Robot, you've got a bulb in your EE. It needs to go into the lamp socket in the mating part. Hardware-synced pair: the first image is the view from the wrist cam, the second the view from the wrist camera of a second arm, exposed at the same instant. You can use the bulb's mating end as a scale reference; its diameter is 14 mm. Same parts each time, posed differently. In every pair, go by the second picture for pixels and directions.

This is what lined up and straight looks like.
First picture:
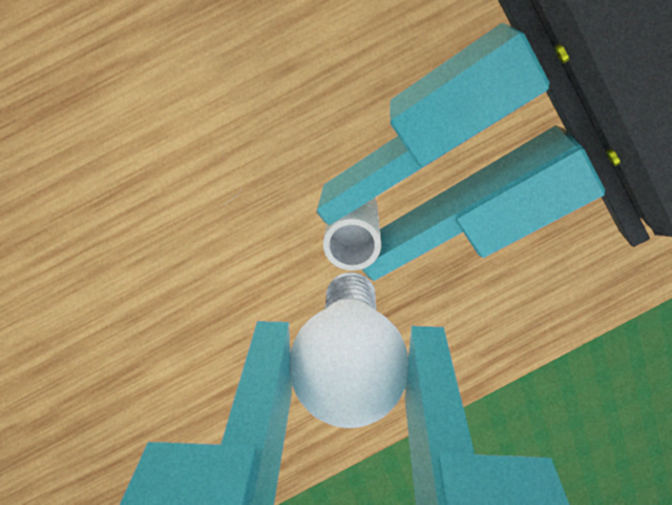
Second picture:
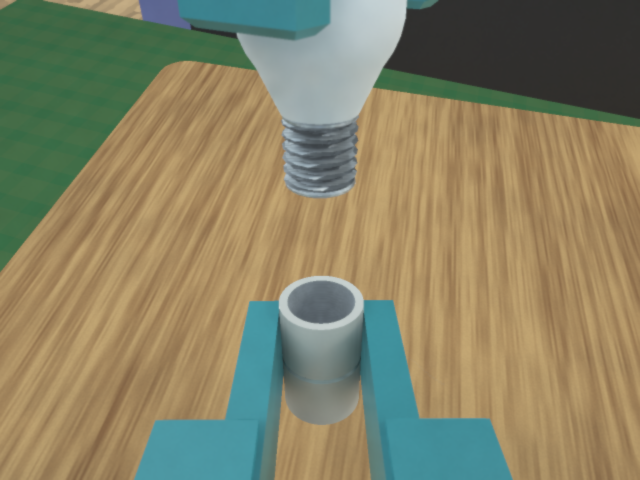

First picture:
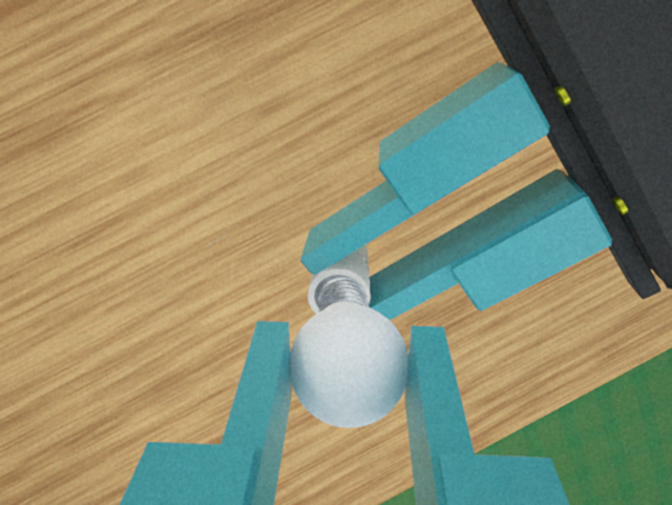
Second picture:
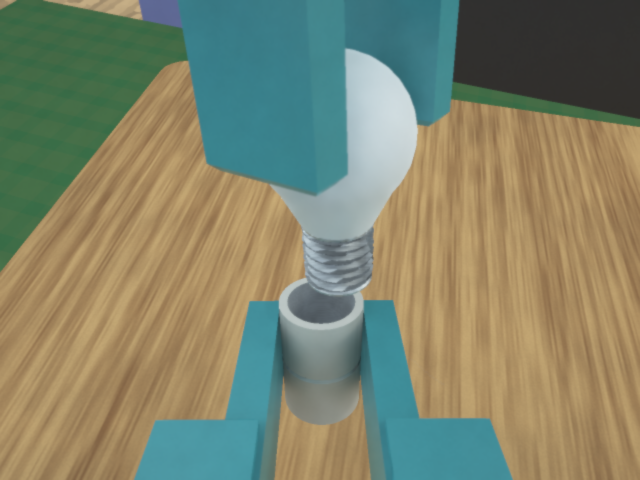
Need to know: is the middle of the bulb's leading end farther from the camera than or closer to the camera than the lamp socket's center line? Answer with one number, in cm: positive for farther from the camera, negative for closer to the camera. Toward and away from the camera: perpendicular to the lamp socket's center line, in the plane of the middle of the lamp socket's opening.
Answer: -0.43

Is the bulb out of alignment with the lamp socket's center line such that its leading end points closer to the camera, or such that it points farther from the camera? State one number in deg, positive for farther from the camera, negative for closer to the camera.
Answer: +4

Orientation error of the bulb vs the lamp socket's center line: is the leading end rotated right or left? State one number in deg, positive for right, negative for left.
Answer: +2
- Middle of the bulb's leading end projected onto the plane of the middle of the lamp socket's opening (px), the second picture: (338, 313)
